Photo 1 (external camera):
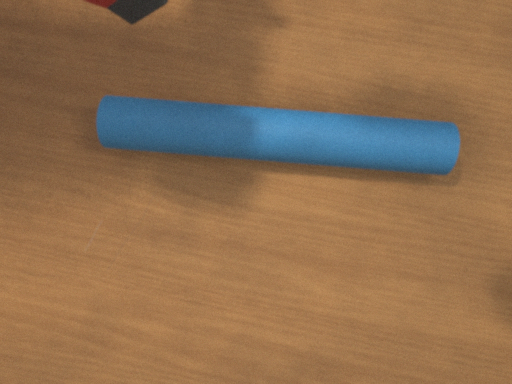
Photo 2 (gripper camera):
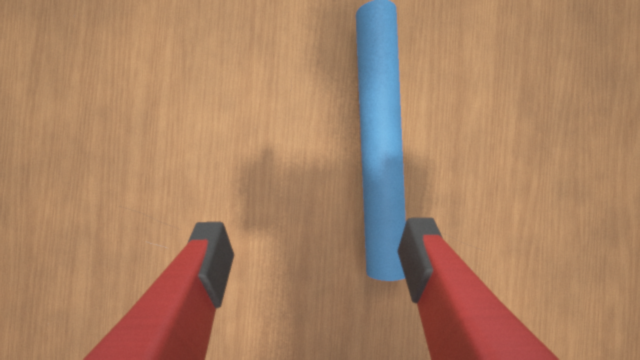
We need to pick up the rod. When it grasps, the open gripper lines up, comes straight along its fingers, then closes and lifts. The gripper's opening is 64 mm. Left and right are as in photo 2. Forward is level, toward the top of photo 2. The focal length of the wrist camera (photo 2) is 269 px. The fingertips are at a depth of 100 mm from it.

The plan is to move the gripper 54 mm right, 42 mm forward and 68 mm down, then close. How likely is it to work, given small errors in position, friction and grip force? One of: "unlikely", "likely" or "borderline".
borderline
